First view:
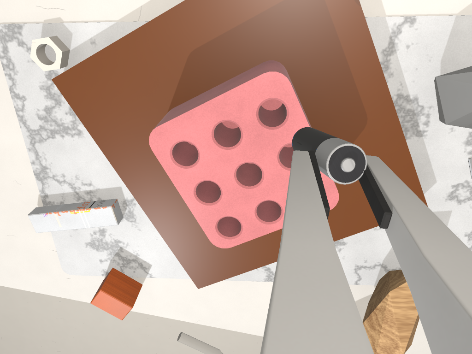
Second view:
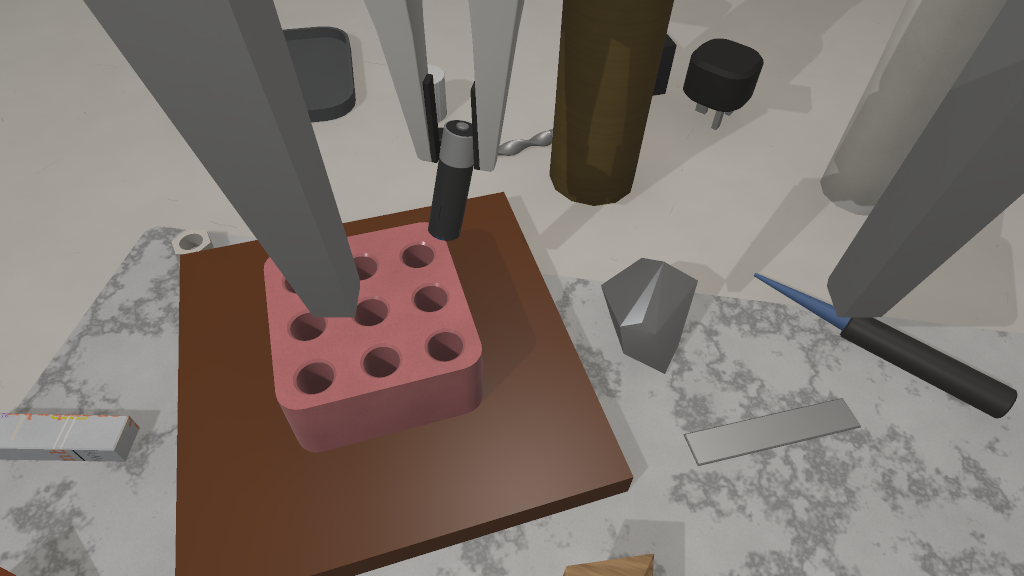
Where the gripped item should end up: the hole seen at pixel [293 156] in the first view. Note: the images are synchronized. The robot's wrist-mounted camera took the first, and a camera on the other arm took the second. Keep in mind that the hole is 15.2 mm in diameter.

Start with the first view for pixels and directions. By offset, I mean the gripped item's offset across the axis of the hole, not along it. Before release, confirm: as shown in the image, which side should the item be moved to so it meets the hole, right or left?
Left
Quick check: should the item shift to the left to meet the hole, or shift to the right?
It should shift to the left.
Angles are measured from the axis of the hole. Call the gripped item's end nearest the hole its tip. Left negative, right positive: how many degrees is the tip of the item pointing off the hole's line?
-11.9°
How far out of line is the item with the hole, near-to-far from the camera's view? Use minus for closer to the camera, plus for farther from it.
-16.3 mm
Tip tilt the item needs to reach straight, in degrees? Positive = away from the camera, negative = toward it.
-9.0°
